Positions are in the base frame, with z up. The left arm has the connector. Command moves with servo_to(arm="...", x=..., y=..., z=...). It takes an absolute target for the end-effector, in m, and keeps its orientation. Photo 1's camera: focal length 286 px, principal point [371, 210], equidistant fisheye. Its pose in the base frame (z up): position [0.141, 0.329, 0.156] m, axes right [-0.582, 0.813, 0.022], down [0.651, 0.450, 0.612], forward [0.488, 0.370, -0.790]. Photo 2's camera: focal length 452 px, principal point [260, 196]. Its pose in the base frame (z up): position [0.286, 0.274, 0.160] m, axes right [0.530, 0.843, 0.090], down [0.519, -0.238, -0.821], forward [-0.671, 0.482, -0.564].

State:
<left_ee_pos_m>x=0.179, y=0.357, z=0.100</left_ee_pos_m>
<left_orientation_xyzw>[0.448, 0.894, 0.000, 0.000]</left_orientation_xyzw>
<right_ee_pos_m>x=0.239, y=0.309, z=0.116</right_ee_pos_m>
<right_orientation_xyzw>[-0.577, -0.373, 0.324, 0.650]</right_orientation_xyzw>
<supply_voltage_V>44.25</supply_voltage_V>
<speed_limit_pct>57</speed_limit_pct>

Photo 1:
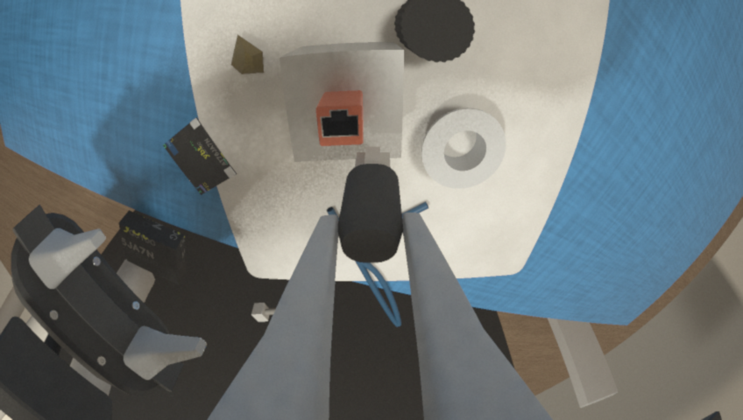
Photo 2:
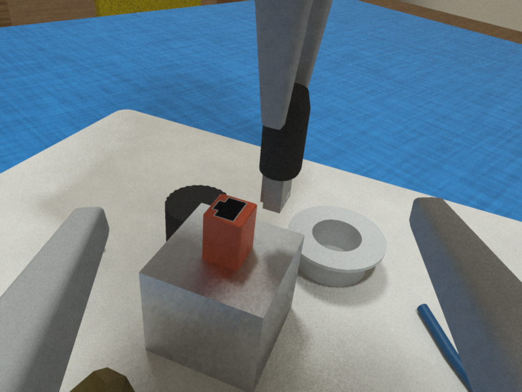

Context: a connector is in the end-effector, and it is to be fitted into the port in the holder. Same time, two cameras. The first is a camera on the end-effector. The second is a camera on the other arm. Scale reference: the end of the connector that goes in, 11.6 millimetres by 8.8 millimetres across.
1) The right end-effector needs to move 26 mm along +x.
servo_to(arm="right", x=0.265, y=0.309, z=0.116)
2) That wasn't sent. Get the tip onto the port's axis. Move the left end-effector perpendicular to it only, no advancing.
servo_to(arm="left", x=0.175, y=0.340, z=0.100)
